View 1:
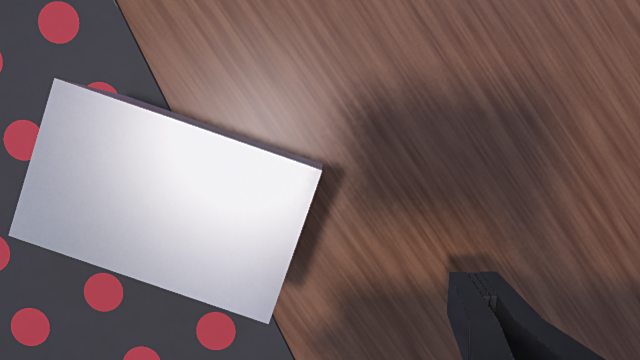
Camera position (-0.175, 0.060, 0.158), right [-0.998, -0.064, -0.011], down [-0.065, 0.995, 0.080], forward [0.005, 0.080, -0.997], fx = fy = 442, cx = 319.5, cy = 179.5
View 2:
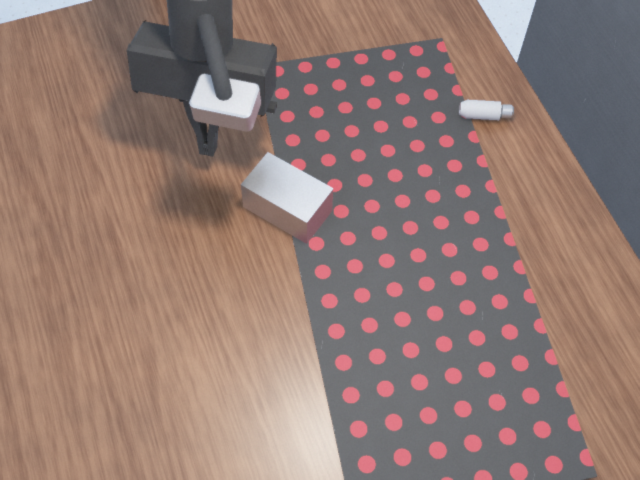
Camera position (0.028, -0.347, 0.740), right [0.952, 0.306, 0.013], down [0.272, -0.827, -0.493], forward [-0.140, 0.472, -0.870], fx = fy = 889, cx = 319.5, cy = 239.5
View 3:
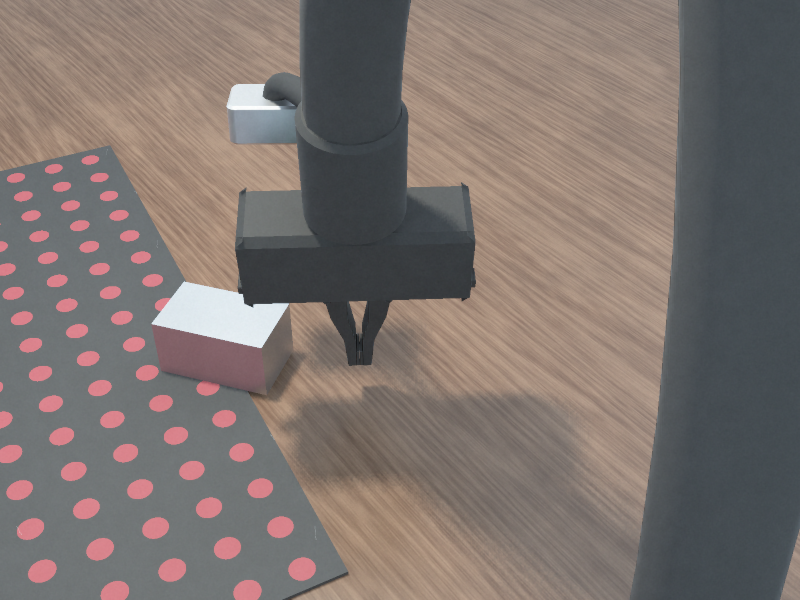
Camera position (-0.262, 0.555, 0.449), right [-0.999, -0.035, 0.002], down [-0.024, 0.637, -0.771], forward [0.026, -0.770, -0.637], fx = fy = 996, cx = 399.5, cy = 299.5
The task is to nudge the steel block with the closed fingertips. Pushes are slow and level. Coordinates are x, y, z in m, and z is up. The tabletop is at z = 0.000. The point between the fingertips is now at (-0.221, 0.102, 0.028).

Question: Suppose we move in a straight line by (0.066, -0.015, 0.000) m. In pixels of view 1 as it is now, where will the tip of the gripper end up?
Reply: (254, 228)

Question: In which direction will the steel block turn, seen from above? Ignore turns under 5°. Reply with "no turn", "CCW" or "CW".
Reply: no turn
